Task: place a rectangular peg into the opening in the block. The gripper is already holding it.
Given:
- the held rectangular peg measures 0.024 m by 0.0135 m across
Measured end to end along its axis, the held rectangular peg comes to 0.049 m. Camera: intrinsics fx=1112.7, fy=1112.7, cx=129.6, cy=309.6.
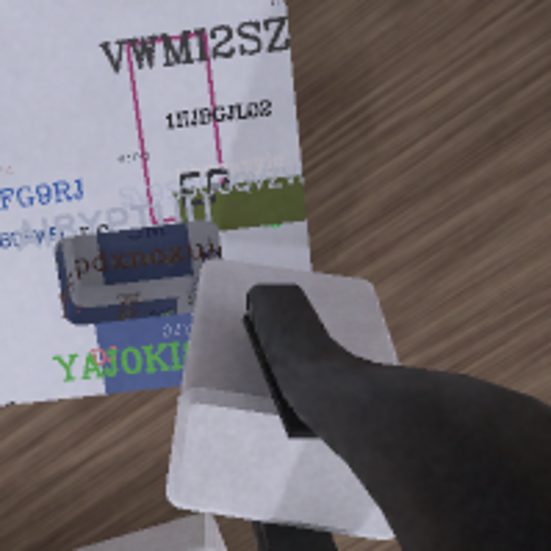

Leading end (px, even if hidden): (281, 312)
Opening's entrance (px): (140, 273)
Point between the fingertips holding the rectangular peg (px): (267, 378)
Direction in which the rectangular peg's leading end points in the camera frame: [0.11, -0.31, 0.94]
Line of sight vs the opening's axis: 18°
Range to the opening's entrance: 16.4 cm
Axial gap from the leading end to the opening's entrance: 8 mm
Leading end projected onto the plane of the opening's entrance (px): (277, 293)
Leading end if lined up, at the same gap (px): (137, 291)
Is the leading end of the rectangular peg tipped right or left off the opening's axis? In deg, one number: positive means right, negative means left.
3
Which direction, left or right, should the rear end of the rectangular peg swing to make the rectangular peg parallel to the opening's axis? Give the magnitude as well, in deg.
Right, 3°
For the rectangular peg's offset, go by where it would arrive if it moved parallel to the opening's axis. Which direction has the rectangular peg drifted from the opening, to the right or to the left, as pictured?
It has drifted to the right.
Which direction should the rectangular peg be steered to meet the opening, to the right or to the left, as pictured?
It should be steered to the left.
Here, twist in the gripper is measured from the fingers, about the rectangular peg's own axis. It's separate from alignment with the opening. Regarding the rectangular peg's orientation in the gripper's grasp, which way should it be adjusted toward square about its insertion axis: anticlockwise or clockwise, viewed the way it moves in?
Anticlockwise
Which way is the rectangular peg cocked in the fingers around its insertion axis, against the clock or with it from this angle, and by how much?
With the clock, 6°
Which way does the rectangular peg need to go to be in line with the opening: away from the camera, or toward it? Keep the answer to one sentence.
It needs to go toward the camera.
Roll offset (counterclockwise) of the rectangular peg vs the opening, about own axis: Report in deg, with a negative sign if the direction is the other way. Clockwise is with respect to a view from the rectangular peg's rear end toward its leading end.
-15
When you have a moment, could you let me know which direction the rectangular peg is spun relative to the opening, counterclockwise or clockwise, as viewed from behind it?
Clockwise
